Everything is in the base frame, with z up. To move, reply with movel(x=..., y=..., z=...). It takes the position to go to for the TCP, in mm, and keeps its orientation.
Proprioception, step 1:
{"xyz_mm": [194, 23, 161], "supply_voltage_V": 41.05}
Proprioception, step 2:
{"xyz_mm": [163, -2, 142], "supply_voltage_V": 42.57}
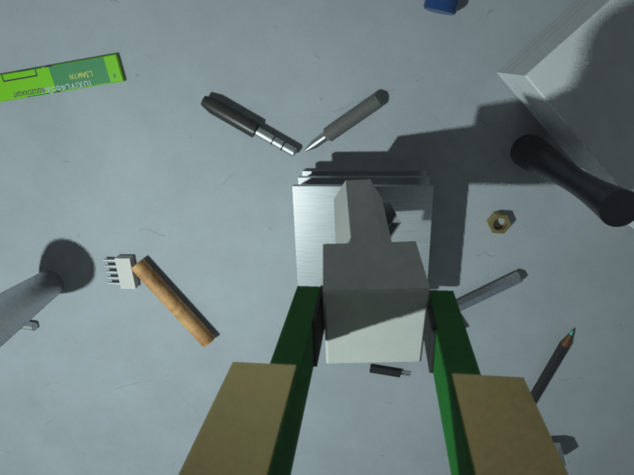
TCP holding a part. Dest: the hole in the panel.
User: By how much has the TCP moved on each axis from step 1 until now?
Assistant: [-31, -25, -19]
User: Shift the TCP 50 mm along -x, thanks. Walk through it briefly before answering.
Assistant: Now at [163, -2, 142]
Move by [-50, 0, 0]
x: 163 - 50 = 113
y: -2 + 0 = -2
z: 142 + 0 = 142
Final answer: movel(x=113, y=-2, z=142)
